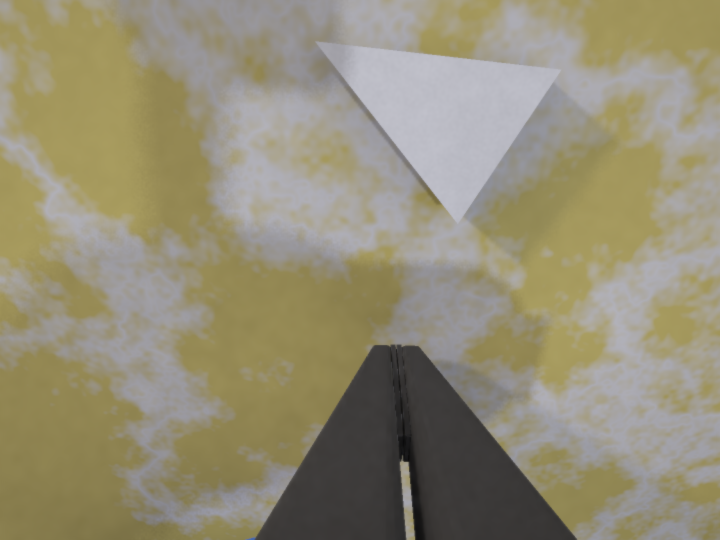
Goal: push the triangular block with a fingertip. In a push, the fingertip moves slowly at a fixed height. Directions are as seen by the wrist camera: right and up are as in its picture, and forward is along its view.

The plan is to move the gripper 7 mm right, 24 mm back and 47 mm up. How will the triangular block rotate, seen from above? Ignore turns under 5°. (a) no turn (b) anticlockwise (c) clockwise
b

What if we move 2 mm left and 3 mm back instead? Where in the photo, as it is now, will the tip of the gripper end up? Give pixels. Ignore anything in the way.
(386, 358)

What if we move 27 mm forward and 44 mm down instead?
(388, 485)
